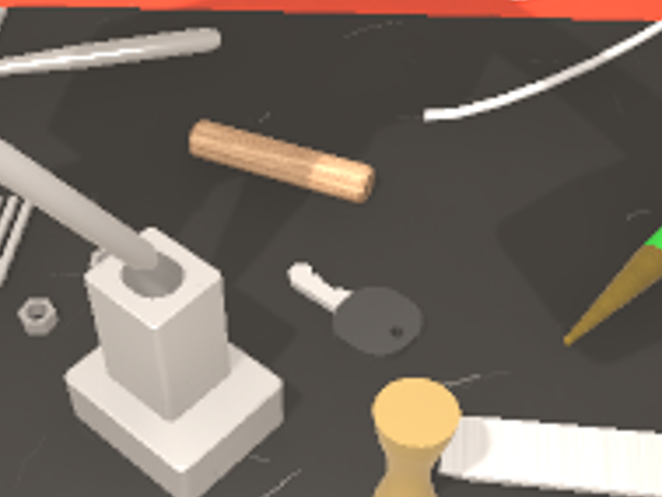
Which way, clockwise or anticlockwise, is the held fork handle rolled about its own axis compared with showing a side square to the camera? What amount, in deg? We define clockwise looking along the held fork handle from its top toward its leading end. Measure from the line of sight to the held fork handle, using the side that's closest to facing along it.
Hard to tell from this view: somewhere between 11.0° clockwise and 19.0° anticlockwise. A closer look or another angle would help.
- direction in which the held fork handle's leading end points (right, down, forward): [0.49, 0.30, 0.82]

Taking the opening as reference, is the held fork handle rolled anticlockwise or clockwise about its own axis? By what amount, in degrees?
Unclear from this view: somewhere between 9.0° clockwise and 21.0° anticlockwise. A closer look or another angle would help.
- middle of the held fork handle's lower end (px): (148, 260)

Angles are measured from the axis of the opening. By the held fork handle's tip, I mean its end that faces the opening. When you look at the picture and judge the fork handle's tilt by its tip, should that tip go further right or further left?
The tip should go further left.
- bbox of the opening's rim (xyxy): [120, 251, 184, 298]

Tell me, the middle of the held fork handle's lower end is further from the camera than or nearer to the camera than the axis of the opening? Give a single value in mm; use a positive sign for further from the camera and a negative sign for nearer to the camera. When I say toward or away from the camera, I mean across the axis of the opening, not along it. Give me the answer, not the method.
-7

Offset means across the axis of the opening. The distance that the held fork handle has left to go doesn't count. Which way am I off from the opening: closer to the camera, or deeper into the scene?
Closer to the camera.

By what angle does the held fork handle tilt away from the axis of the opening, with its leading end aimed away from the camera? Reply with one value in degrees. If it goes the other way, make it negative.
+12.7

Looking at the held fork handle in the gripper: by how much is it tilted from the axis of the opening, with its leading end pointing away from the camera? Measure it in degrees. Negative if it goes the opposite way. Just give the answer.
+12.7
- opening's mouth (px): (152, 274)
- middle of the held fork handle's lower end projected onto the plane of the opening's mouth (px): (154, 294)
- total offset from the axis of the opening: 7 mm
